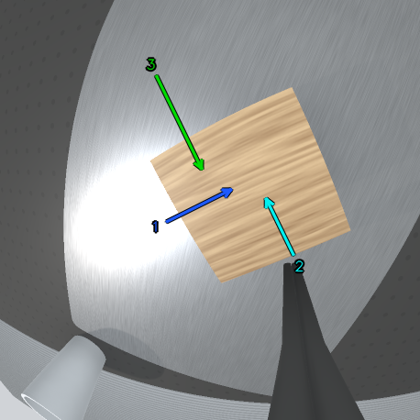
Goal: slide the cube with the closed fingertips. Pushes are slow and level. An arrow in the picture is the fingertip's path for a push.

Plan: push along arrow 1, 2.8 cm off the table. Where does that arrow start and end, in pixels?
From [166, 221] to [230, 189]

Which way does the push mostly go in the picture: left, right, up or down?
right

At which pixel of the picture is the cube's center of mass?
[255, 179]

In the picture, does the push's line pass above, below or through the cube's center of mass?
Through it

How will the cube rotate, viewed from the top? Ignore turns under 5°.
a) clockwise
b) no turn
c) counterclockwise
b
